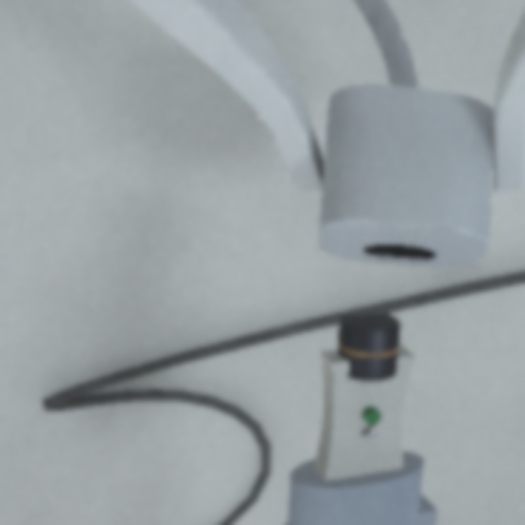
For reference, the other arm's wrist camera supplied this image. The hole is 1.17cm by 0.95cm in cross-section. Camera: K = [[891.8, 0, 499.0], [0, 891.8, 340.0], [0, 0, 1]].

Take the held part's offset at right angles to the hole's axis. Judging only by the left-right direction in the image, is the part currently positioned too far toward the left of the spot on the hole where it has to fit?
Yes

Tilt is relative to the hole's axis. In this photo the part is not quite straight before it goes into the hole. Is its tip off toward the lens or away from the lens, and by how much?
Toward the lens, 28°

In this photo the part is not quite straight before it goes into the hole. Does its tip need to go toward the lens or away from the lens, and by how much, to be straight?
Away from the lens, 28°
